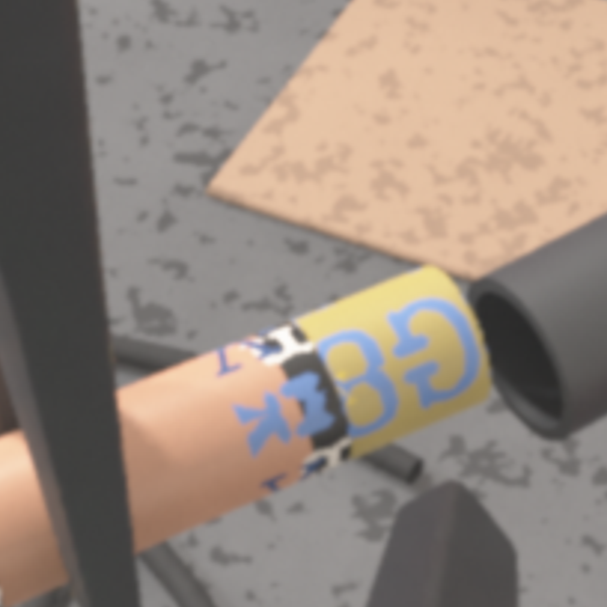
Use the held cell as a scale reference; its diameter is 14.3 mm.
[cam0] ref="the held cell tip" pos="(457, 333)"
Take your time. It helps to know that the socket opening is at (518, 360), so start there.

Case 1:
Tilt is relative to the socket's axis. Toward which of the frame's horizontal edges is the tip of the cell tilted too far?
Toward the bottom edge
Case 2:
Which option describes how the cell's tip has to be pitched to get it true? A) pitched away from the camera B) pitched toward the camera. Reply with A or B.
A
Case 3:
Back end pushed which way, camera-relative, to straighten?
Toward the camera.
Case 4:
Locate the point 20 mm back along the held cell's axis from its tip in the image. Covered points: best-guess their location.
(271, 411)
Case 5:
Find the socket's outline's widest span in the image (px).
152
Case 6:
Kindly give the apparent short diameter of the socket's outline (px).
59
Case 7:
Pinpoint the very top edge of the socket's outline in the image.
(482, 293)
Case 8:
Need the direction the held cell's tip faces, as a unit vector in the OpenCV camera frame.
[0.87, -0.38, 0.33]
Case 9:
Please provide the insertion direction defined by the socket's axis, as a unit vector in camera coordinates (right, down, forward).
[0.81, -0.45, 0.38]
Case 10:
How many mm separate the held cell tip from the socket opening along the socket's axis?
4 mm
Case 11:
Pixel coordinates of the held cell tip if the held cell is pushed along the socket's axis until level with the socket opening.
(490, 316)
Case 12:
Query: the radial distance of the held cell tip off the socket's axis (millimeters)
5
